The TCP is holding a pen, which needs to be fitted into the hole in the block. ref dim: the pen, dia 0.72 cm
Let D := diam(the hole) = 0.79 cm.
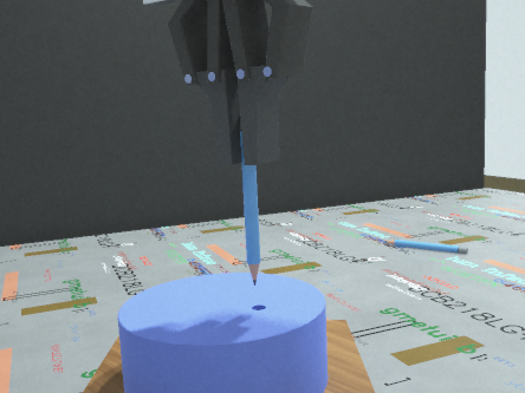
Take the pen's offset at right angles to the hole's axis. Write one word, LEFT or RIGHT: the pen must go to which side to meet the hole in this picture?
RIGHT
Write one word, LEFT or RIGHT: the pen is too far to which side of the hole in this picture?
LEFT
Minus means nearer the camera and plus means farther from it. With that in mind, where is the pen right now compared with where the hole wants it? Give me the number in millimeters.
-5.1 mm
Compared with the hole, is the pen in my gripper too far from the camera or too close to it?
It's too close to the camera.
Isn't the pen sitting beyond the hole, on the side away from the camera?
No
